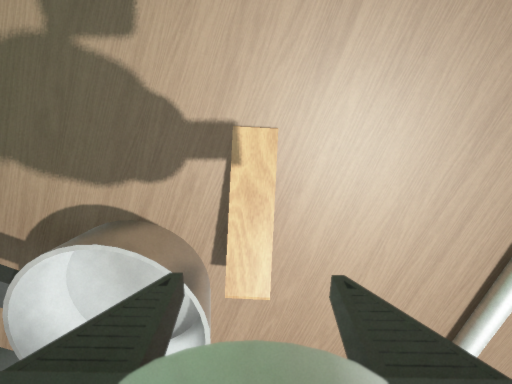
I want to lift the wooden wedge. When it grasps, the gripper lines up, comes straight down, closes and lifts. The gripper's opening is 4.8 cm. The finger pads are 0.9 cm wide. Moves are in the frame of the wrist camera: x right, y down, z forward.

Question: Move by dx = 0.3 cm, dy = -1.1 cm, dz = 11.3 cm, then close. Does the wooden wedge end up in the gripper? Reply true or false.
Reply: false
